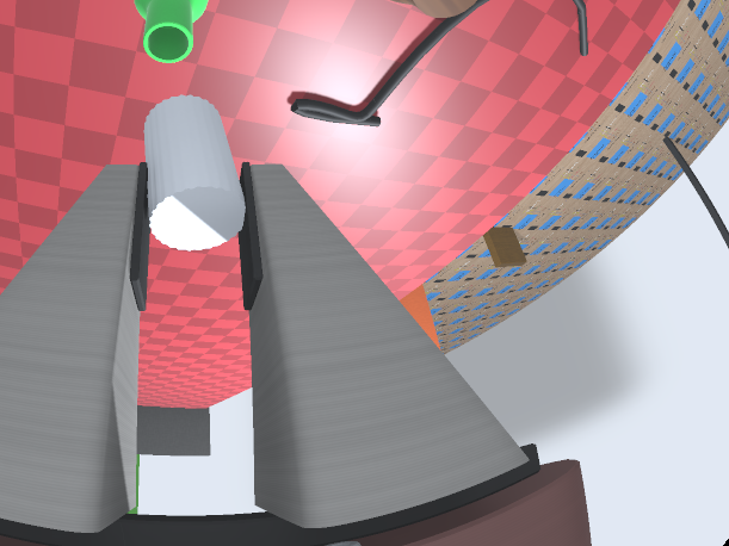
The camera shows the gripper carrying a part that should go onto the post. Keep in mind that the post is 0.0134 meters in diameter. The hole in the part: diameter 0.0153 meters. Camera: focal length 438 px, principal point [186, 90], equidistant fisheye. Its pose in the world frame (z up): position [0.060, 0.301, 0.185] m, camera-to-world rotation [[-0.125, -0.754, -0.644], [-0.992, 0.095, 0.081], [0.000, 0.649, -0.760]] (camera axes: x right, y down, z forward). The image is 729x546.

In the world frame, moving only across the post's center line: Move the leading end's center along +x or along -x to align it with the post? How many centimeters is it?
0.98 cm +x
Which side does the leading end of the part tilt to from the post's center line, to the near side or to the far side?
Far side
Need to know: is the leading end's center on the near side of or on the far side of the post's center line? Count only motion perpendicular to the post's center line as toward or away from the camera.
Far side
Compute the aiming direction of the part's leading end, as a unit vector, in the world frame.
[-0.13, 0.12, -0.98]
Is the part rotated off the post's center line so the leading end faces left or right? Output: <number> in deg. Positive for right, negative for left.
-6
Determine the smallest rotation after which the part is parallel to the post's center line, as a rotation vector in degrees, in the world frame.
[-7, -7, 0]
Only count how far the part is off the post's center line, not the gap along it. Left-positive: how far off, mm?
-4.4 mm
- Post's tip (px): [167, 43]
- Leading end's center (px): [182, 127]
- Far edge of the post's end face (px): [167, 63]
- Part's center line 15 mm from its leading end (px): [190, 169]
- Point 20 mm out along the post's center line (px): [165, 92]
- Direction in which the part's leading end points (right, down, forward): [-0.11, -0.53, 0.84]
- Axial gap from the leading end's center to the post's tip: 2.20 cm
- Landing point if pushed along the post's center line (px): [183, 71]
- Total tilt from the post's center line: 10 degrees
